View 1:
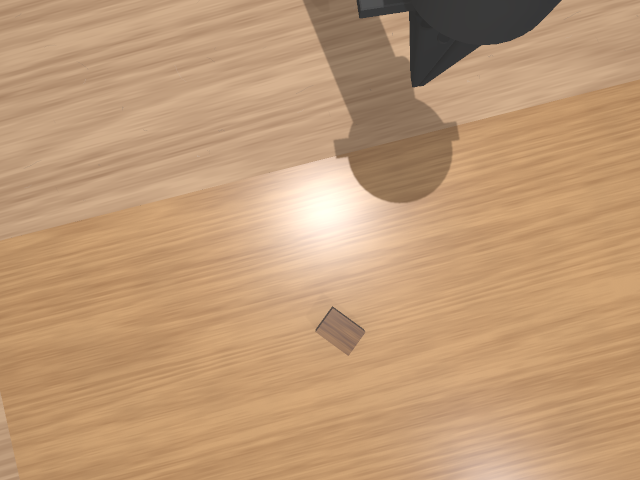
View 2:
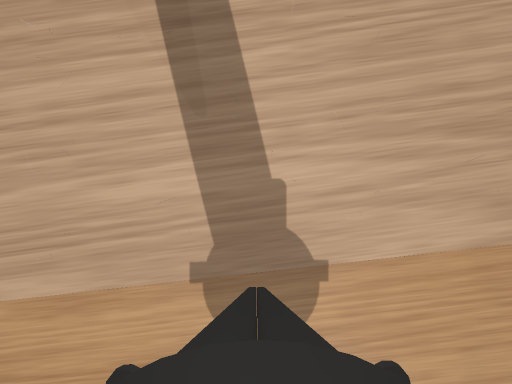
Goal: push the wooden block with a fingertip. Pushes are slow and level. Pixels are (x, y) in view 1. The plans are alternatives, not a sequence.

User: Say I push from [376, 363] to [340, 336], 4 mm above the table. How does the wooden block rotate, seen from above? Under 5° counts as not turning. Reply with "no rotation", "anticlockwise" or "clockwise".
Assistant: clockwise

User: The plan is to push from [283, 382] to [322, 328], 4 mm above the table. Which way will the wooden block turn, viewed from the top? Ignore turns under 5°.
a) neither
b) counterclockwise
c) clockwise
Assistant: c

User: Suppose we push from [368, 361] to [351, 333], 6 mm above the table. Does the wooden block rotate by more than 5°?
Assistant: Yes.

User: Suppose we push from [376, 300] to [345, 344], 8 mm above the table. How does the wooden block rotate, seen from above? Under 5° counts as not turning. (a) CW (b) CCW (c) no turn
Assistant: a

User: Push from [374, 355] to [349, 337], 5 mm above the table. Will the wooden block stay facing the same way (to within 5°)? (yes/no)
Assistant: yes

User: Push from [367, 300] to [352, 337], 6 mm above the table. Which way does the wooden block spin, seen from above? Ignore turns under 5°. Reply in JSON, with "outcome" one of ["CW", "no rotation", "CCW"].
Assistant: {"outcome": "CW"}

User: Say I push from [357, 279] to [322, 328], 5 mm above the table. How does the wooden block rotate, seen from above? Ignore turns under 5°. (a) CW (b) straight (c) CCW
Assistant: c

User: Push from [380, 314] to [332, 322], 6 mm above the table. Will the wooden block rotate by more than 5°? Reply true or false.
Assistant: true

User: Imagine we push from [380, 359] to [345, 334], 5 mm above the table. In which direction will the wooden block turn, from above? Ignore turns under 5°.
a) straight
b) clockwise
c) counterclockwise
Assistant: a

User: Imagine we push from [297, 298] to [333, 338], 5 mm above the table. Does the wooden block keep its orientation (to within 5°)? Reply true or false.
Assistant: false

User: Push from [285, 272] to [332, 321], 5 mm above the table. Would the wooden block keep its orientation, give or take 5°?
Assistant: Yes

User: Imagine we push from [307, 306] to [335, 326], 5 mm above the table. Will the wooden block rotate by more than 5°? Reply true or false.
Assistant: false

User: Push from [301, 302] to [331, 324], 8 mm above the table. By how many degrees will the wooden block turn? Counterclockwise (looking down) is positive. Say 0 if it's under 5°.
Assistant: 0

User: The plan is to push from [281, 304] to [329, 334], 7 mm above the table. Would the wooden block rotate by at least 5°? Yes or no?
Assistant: Yes

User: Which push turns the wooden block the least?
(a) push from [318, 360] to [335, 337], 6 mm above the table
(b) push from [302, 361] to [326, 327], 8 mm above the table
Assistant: (a)
